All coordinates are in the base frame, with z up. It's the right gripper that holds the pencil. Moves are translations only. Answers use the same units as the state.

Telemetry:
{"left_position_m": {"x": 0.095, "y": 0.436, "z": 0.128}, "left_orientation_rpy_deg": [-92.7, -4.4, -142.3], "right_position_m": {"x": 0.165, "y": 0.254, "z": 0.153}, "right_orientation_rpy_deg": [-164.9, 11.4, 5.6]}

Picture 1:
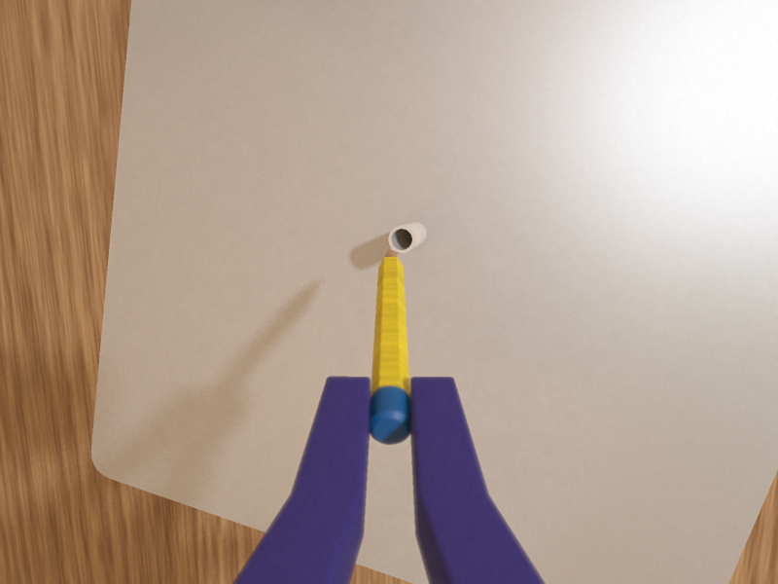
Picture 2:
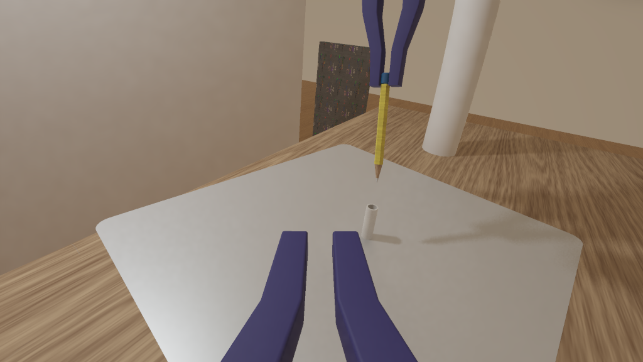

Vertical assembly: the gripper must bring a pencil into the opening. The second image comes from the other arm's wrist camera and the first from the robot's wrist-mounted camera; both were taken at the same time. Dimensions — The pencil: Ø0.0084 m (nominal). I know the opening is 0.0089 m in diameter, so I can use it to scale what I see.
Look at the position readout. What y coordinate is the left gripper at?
0.436
